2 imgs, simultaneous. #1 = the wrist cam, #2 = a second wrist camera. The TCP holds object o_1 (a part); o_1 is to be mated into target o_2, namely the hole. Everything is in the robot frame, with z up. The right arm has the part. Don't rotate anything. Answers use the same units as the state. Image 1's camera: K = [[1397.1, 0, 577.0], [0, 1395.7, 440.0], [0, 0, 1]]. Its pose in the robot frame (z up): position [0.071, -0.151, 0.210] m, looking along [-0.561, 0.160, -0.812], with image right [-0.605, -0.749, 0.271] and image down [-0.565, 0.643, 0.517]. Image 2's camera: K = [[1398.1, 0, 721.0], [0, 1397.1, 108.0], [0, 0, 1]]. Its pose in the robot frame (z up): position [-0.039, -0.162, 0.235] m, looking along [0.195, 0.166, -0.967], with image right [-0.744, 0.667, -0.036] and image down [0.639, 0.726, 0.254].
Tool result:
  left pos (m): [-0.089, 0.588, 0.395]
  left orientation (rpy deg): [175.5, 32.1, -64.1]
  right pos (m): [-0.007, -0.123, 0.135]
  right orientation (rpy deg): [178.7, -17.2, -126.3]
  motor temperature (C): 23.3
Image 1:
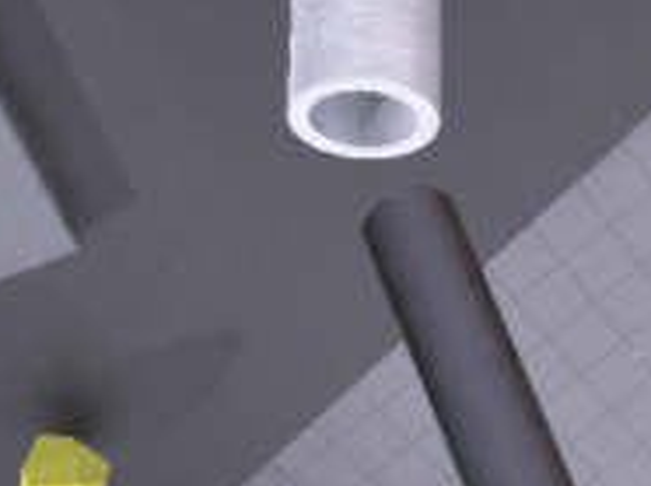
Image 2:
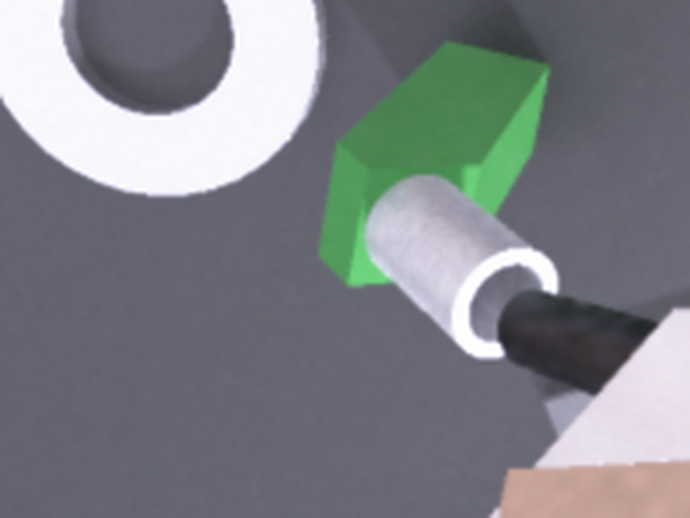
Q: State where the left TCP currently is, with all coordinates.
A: [-0.089, 0.588, 0.395]

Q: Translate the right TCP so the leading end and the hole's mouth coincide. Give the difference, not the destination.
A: [0.005, -0.002, -0.011]
